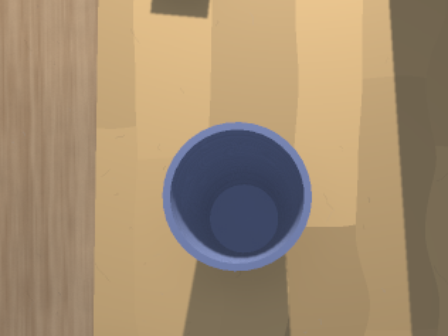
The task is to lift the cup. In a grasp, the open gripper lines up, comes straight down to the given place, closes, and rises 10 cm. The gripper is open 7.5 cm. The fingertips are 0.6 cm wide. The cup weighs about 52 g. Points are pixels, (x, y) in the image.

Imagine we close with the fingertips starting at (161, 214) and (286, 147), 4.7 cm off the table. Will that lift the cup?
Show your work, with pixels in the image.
Way in: clear.
The fingers overlap it by 3.6 cm from their tips.
Width at the pads: 6.3 cm
Once gripped, the pads press on it about 20° from head-on.
Weight: about 52 g
Center of mass: (241, 210), 1.7 cm horizontally from the middle of where it's gripped
The pads can hold that.
Answer: Yes.
